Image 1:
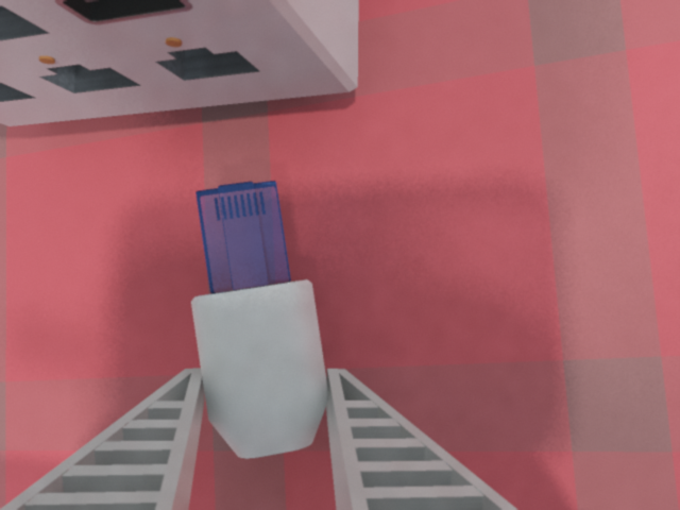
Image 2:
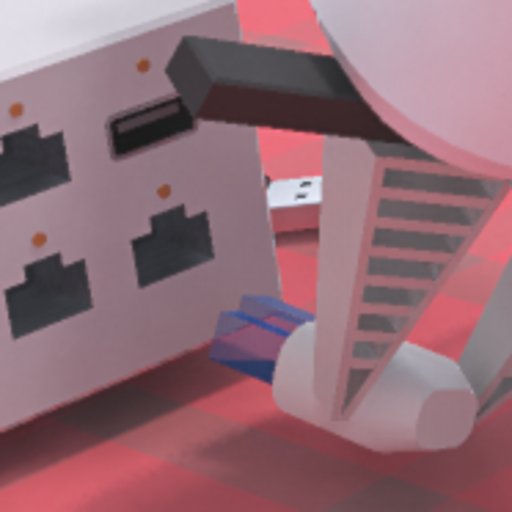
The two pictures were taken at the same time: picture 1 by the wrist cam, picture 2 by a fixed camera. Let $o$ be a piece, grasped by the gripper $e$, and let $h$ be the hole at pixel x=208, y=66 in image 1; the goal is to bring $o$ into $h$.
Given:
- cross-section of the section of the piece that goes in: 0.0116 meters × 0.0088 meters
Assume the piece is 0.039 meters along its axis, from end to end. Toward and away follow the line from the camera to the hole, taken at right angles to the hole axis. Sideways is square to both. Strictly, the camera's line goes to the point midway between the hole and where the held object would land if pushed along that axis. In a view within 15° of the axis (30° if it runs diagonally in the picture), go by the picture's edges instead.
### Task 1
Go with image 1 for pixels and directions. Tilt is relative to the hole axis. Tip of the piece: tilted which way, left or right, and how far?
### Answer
10° to the left
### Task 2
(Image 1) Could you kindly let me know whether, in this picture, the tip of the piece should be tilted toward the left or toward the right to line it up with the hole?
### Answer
The tip should be tilted toward the right.
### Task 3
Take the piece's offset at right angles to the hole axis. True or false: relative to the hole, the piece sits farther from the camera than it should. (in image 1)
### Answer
True
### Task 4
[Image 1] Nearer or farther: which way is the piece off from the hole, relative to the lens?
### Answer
Farther
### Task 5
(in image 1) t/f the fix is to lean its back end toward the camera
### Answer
true
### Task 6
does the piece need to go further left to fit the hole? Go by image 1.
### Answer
yes
